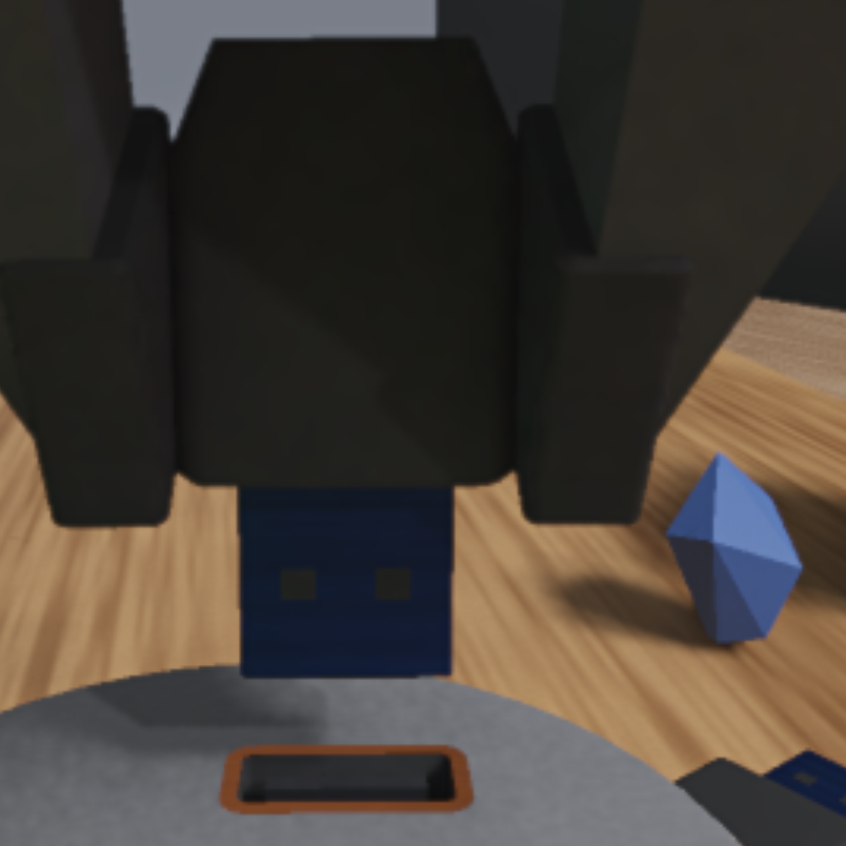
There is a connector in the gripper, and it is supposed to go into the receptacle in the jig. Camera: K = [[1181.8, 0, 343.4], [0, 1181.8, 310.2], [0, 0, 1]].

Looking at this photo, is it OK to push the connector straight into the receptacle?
Yes. It's lined up and straight, so guide it straight in.

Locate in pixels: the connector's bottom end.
(346, 661)

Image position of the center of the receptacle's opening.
(346, 777)

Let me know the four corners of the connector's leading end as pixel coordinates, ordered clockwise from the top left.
(246, 645), (446, 644), (453, 679), (240, 680)

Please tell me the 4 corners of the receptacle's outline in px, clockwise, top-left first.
(243, 755), (449, 754), (457, 802), (235, 803)

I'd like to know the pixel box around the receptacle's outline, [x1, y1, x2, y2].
[235, 754, 457, 803]

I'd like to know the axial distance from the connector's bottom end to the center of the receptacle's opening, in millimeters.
7.2 mm

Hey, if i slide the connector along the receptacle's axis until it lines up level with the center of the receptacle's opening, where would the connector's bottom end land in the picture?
(347, 775)

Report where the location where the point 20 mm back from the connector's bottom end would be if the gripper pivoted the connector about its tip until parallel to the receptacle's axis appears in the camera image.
(344, 323)
